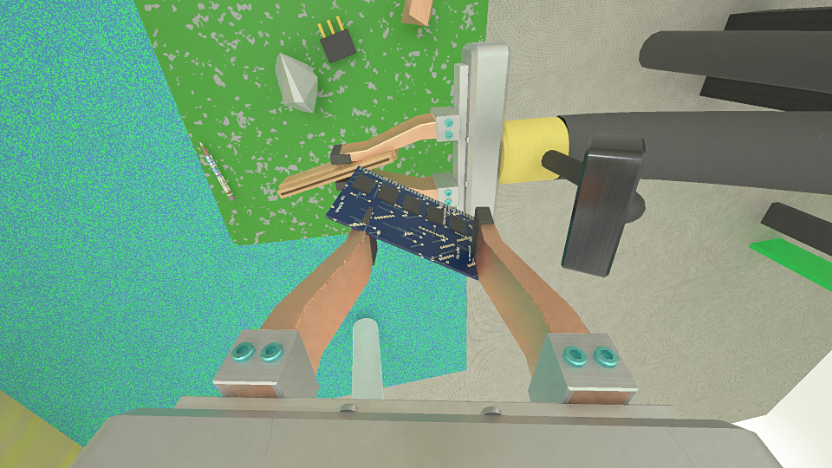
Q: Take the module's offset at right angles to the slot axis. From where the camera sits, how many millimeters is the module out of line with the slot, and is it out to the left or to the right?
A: 61.8 mm, to the right
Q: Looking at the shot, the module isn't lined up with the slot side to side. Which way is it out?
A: Right
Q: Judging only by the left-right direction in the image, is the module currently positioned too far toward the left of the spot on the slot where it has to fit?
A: No
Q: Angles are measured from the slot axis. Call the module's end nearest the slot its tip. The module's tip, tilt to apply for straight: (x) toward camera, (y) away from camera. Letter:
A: y
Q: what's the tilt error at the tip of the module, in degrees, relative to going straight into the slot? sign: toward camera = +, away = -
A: +3°
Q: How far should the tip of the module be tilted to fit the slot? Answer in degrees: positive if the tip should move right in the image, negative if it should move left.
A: -5°
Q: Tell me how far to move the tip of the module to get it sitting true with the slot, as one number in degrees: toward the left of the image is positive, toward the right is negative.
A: 5°
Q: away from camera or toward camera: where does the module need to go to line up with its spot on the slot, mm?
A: away from camera, 29.8 mm
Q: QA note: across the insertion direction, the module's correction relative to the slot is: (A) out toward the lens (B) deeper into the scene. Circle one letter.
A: B
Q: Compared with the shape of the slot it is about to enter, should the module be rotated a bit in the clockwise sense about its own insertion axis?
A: No
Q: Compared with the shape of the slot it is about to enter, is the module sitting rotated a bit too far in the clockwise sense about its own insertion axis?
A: Yes
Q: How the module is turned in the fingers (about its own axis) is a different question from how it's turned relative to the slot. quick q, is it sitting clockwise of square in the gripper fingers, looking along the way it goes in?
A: yes
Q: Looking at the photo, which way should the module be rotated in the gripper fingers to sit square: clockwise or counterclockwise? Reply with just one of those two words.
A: counterclockwise
